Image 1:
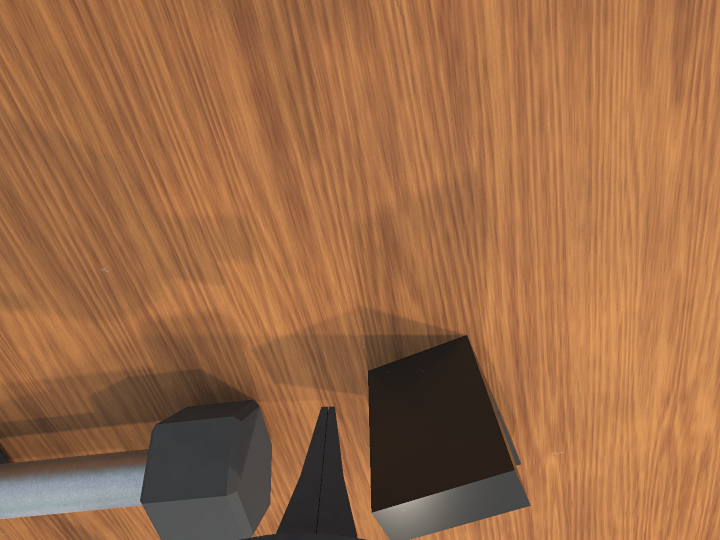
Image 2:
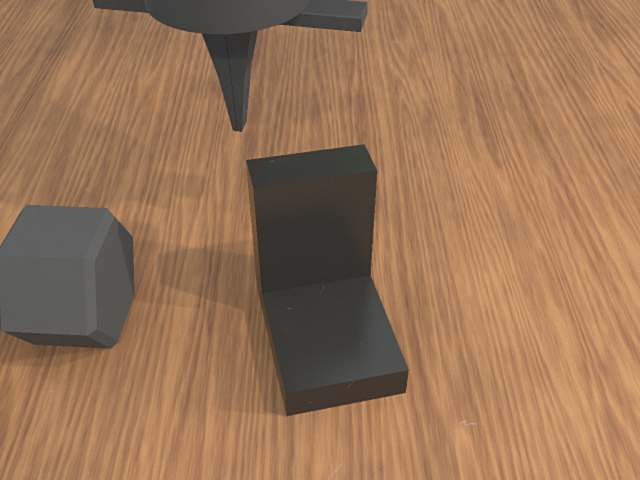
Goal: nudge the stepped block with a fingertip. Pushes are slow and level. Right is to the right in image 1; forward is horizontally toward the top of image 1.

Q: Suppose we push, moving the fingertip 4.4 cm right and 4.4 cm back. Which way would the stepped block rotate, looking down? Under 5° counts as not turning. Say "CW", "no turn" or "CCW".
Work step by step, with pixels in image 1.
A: The push goes from [328, 413] to [454, 504].
In image 1, it goes mostly right.
The center of mass is at [442, 428]. Projected to the push's height, it's at [458, 508].
The push's line passes through the center of mass.
Pushing right, through the center of mass, slides it with almost no turn.
Answer: no turn

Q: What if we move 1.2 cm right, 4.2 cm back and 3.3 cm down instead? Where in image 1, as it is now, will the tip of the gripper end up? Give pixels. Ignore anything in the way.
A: [366, 429]

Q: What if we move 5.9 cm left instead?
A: [141, 414]
